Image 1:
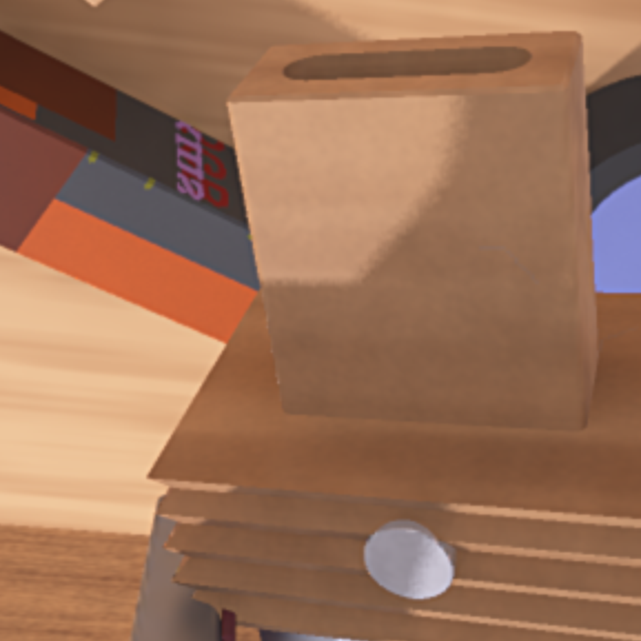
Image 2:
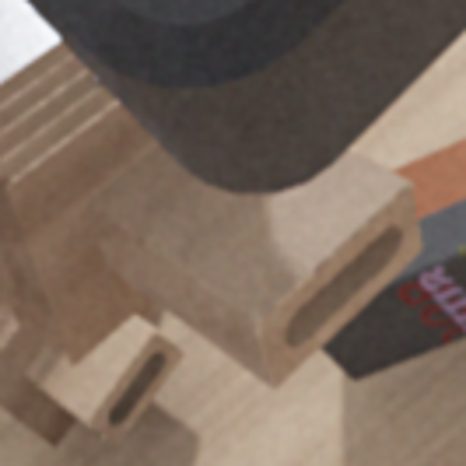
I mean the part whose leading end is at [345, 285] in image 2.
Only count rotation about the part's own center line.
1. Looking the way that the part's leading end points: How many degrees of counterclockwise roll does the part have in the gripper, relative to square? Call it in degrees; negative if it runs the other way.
19
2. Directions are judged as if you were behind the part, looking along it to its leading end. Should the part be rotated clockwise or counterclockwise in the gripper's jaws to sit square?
clockwise
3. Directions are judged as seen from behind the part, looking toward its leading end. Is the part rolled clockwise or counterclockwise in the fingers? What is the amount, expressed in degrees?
19° counterclockwise
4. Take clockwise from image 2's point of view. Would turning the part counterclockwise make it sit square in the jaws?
yes
